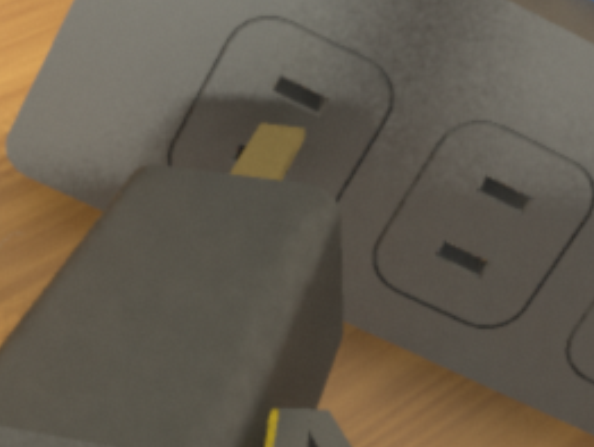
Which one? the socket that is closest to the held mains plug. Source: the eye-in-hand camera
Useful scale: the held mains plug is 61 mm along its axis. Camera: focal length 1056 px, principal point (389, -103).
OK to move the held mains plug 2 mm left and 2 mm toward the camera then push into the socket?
Not yet. Swing the held mains plug's rear end 11° right and 5° toward the camera, pivoting on its tip. Twist it 29° clockwise, as seen from its rear end. Then make that move, and guide it straight in.

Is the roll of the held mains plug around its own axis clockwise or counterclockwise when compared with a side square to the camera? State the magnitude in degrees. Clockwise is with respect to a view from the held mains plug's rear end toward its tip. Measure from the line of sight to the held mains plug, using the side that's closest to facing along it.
counterclockwise, 26°
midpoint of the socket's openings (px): (279, 130)
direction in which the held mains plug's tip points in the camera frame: [0.21, -0.33, 0.92]
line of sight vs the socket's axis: 29°
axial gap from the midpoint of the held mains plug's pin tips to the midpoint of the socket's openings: 6 mm
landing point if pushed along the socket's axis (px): (289, 145)
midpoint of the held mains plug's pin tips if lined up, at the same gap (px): (274, 152)
